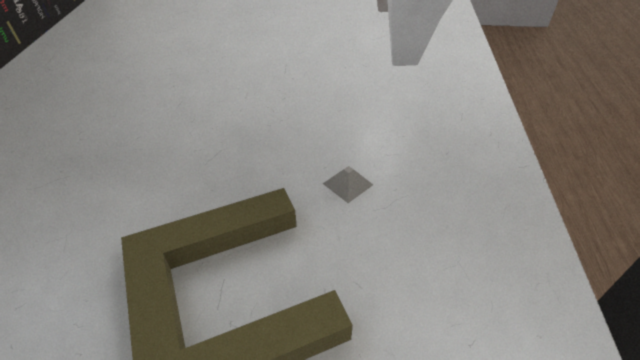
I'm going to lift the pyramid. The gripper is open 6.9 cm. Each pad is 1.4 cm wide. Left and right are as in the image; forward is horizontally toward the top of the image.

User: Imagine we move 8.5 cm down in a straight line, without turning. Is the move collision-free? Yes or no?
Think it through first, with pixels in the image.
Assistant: Path of the gripper's tip: [395, 35] to [382, 139]
Height above the table: 13.0 cm to 4.5 cm
Nothing is in the way.
Answer: Yes
